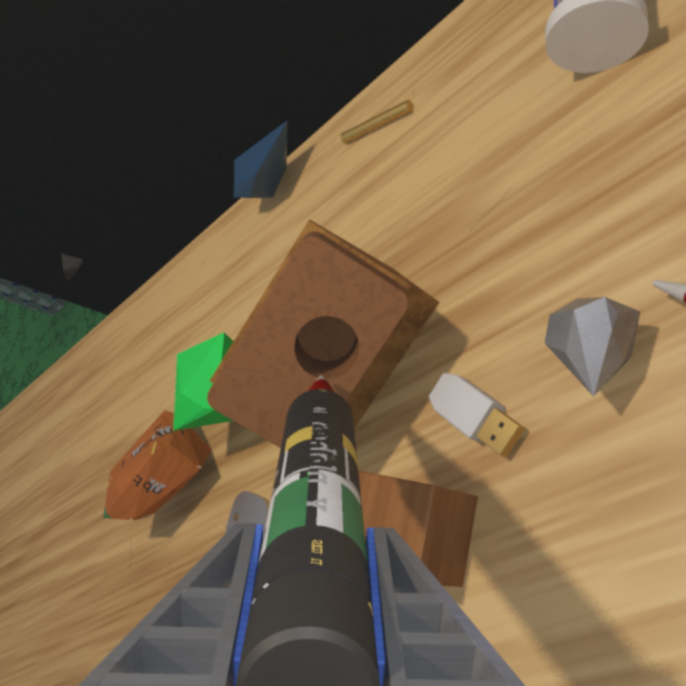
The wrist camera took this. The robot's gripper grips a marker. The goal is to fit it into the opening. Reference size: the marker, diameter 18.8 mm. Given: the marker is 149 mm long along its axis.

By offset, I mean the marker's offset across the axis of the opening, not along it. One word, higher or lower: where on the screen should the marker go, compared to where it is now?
higher
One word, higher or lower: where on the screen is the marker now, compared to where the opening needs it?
lower
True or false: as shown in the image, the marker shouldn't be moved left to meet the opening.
True
